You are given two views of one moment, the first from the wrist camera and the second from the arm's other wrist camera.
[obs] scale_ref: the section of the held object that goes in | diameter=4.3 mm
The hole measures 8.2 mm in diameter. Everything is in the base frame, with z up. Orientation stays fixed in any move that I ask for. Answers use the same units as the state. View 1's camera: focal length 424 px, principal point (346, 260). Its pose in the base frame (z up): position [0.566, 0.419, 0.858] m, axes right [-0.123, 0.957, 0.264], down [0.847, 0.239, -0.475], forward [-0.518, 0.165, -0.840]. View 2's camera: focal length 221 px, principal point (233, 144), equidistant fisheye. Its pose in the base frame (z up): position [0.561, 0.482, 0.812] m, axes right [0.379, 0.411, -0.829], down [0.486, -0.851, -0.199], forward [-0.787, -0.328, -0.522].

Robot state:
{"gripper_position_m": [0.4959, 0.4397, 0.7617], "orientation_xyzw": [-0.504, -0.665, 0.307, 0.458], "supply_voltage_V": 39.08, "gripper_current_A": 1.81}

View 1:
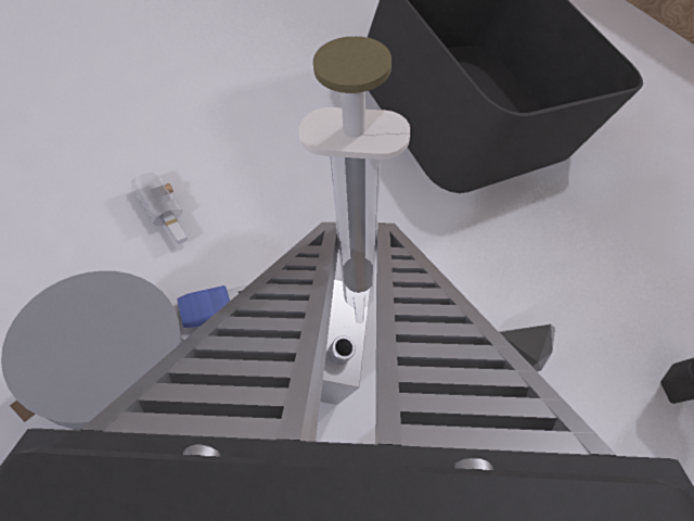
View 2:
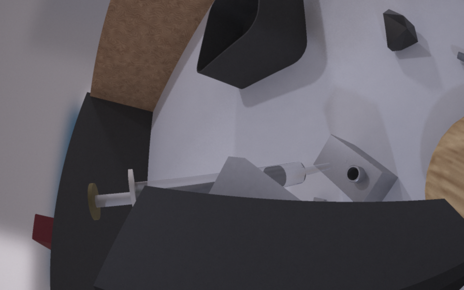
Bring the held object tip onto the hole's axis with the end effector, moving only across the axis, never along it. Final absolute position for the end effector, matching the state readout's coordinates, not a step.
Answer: [0.4997, 0.4401, 0.7617]

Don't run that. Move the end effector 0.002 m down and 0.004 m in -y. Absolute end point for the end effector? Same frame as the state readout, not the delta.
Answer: [0.4959, 0.4357, 0.7597]
